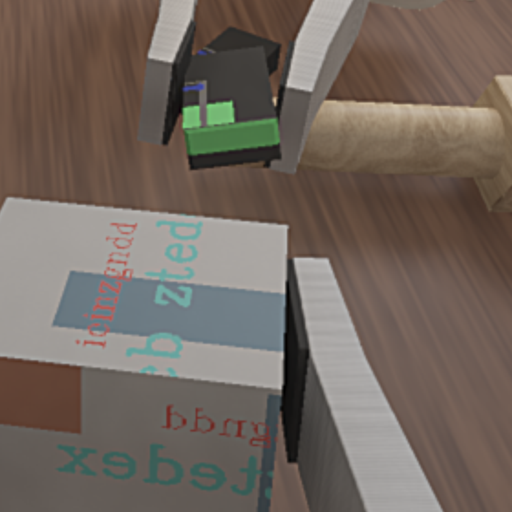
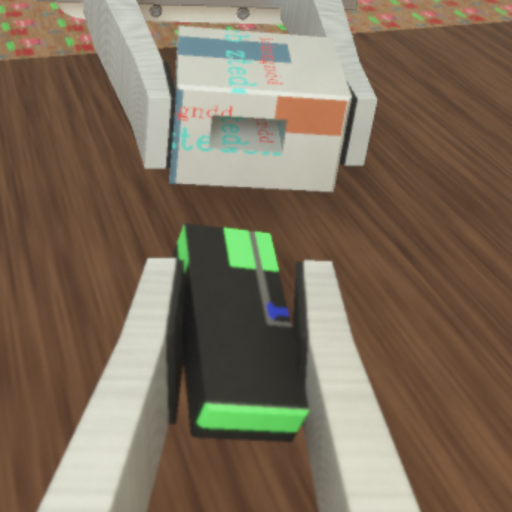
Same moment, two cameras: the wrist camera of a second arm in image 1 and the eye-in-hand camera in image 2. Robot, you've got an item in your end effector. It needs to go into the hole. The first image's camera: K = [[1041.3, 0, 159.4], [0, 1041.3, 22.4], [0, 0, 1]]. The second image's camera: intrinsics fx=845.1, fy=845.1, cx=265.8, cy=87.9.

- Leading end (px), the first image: (232, 145)
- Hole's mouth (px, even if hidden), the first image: (163, 275)
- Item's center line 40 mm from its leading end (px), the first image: (227, 74)
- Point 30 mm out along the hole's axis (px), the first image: (184, 176)
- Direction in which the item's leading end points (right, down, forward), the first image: [-0.03, 0.31, -0.95]
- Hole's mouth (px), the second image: (247, 134)
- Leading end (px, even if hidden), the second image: (221, 241)
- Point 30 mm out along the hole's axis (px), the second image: (255, 203)
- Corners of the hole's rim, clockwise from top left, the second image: (212, 114), (287, 119), (282, 152), (208, 148)
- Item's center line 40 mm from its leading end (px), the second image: (248, 406)
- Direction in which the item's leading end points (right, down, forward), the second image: [-0.16, -0.57, 0.81]
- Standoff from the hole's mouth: 0.0437 m
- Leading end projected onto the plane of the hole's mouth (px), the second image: (215, 133)
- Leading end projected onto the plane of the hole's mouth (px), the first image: (214, 282)
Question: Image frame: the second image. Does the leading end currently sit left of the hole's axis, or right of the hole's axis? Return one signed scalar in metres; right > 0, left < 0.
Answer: -0.0083
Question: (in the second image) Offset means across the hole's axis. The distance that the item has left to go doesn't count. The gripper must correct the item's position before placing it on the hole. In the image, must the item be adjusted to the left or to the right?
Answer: To the right
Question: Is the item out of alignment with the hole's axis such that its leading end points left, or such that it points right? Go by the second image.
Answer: Left
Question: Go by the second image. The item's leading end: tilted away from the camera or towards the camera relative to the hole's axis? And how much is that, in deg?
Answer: Towards, 7 degrees
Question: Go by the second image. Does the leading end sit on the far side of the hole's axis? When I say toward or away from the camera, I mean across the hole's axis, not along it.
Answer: No
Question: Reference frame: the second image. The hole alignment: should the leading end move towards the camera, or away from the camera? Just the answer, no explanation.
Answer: Away
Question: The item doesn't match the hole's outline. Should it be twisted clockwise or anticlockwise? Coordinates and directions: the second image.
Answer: anticlockwise
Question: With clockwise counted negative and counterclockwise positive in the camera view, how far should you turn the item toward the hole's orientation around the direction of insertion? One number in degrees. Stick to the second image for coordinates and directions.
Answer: +11°
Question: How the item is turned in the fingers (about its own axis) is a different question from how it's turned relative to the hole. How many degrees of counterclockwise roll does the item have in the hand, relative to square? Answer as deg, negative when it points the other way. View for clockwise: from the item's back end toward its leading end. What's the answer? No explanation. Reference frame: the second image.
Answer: -17
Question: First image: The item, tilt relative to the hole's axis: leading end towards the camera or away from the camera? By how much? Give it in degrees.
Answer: Towards, 6 degrees
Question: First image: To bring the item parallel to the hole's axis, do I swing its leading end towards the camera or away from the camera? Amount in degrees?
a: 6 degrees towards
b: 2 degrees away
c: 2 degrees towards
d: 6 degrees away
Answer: d
